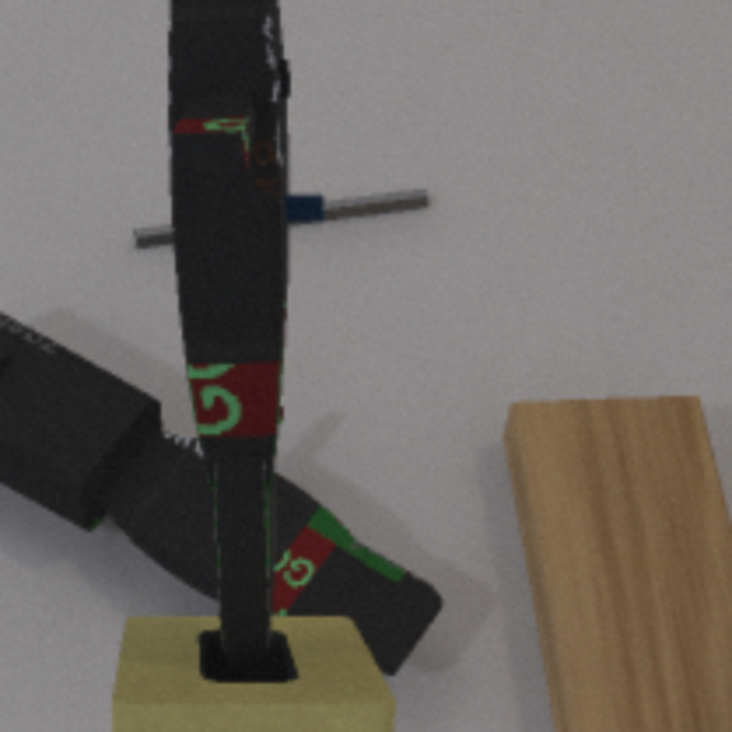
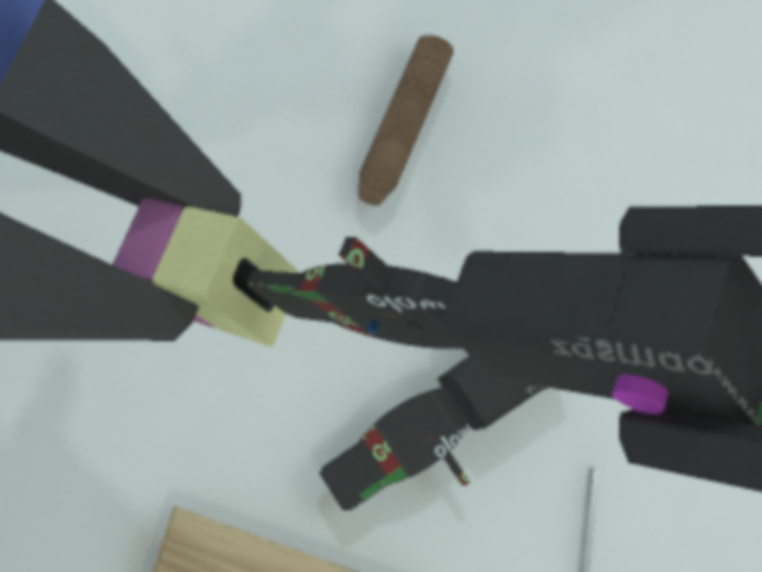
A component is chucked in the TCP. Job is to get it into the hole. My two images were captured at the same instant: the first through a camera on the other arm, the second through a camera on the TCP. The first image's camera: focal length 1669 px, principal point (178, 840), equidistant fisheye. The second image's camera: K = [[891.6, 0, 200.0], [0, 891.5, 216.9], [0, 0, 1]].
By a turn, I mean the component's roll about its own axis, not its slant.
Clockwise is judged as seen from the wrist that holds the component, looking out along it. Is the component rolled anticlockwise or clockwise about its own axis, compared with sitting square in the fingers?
clockwise
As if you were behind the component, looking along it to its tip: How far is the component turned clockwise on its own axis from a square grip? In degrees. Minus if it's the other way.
32
